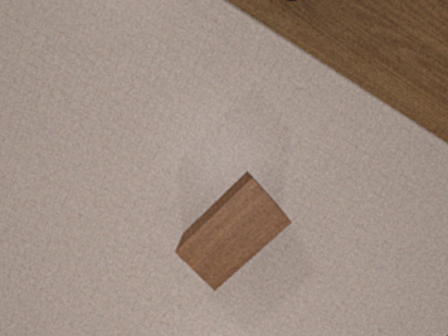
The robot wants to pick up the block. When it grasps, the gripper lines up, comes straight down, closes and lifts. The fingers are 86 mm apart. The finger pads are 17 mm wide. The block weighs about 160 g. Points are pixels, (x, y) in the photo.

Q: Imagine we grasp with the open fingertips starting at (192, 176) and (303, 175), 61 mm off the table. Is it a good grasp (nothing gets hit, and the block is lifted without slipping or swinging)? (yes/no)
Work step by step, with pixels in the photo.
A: Way in: clear.
The fingers overlap it by 5 mm from their tips.
They only catch its edge, so the first finger pushes it aside.
Answer: no
